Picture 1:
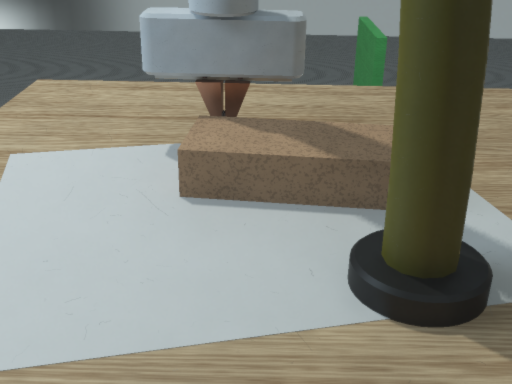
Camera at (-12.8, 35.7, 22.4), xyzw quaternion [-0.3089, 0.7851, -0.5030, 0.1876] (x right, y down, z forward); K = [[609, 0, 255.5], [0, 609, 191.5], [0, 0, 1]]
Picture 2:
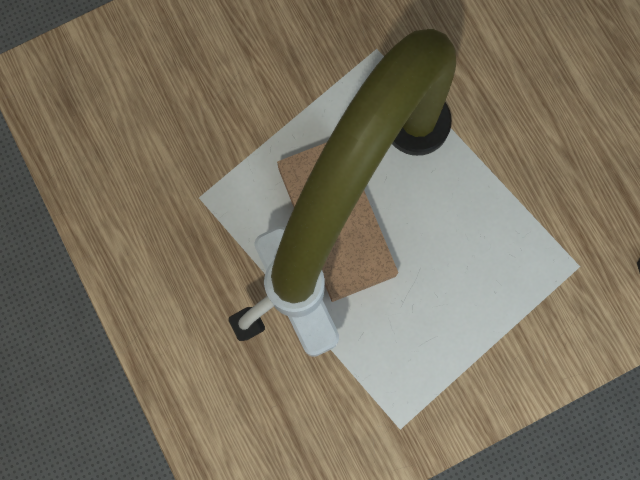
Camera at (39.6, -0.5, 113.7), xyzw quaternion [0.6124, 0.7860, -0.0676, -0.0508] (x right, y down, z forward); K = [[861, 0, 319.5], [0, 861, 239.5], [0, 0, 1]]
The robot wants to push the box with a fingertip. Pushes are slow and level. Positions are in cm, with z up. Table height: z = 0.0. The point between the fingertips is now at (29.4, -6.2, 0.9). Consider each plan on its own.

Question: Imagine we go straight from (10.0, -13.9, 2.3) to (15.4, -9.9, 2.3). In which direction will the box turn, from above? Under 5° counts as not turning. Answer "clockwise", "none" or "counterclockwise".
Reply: counterclockwise

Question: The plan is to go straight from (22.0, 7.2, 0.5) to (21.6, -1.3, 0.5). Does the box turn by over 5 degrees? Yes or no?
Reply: Yes

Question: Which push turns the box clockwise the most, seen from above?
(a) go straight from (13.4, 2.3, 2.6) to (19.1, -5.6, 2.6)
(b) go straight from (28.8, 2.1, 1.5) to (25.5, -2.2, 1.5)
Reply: (b)

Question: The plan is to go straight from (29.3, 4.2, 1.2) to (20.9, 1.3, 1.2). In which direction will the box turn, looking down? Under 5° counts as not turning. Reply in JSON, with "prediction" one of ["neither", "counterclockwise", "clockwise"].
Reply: {"prediction": "counterclockwise"}

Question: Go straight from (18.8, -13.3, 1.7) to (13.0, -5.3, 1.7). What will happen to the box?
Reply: It slides, and turns clockwise by about 35° (seen from above).

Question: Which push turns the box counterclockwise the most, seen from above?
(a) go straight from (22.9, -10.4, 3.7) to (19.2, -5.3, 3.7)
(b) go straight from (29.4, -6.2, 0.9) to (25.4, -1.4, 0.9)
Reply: (b)
